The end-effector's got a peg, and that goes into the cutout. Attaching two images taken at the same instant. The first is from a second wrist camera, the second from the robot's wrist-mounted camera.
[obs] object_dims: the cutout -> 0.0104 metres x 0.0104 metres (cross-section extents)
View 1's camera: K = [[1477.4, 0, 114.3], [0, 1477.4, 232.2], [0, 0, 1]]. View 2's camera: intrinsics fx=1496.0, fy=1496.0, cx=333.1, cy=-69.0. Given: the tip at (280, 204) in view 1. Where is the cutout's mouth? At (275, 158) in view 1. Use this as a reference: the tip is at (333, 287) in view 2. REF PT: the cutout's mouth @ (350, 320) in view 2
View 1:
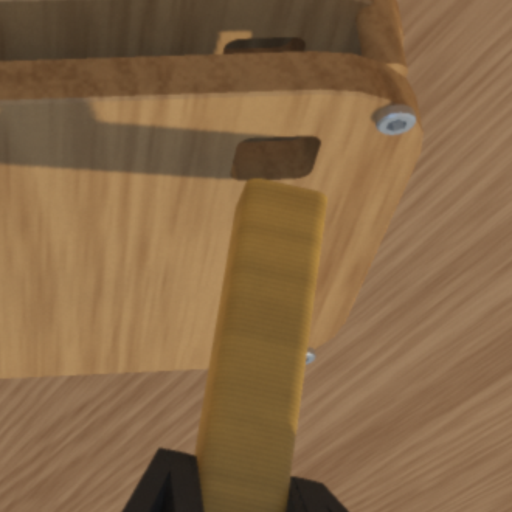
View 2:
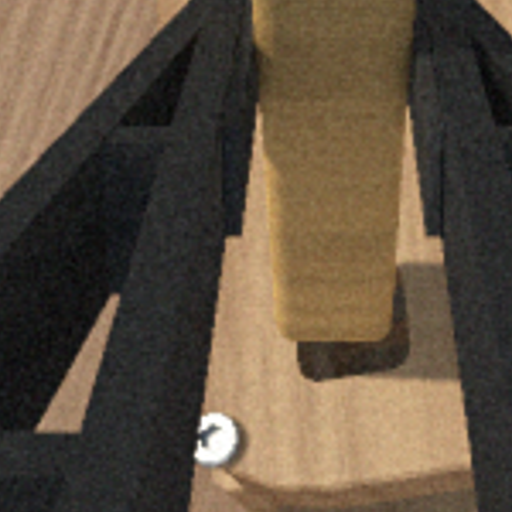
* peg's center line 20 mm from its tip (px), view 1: (258, 353)
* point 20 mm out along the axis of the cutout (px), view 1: (295, 306)
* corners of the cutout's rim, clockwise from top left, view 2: (292, 276), (400, 257), (412, 366), (299, 385)
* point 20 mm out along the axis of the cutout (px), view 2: (291, 226)
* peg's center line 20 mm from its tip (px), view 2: (333, 176)
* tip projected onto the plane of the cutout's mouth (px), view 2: (350, 313)
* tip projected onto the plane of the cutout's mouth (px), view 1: (274, 161)
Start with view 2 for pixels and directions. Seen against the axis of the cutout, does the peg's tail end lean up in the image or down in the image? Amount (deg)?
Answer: 2 degrees up
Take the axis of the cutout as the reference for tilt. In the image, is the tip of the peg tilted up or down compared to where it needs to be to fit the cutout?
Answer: down
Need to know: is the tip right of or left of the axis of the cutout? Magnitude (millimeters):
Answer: 0 mm
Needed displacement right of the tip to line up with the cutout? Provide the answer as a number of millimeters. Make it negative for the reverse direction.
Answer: 0
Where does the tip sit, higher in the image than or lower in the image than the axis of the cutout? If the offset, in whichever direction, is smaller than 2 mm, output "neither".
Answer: neither
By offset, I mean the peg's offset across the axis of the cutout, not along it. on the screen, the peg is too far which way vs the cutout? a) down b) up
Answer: b
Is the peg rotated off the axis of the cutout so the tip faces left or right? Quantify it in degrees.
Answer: 14 degrees left
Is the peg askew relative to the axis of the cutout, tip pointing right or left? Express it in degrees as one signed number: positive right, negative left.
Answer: -14
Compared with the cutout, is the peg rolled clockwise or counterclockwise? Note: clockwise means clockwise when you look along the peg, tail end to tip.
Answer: clockwise
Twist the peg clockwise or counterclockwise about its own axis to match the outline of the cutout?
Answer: counterclockwise
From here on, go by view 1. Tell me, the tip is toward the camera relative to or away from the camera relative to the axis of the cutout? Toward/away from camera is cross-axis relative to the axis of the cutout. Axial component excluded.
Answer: away
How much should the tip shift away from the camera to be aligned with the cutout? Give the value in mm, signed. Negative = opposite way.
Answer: -1
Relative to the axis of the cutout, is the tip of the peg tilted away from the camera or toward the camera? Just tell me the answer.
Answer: away
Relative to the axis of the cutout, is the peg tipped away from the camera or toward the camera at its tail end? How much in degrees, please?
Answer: 3 degrees toward
